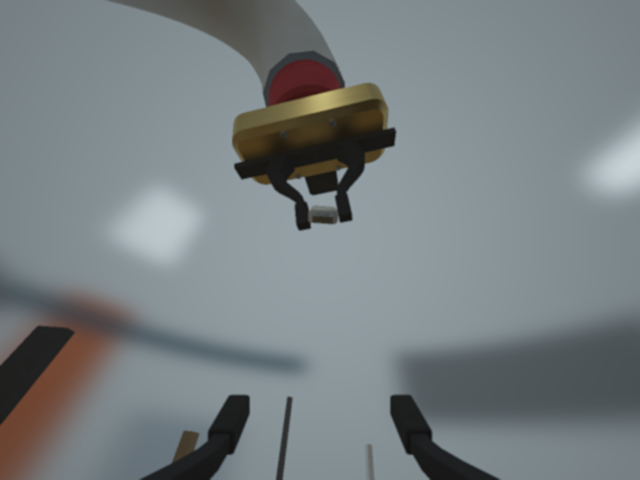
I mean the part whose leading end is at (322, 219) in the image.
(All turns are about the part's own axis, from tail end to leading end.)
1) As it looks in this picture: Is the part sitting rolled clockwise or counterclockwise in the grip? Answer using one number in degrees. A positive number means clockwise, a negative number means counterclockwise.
+16
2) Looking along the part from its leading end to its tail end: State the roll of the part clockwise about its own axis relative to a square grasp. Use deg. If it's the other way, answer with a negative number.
+16
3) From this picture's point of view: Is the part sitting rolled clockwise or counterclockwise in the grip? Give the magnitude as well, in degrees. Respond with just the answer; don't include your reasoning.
16° clockwise
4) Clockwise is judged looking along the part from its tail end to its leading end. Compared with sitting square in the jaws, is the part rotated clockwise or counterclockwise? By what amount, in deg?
16° counterclockwise
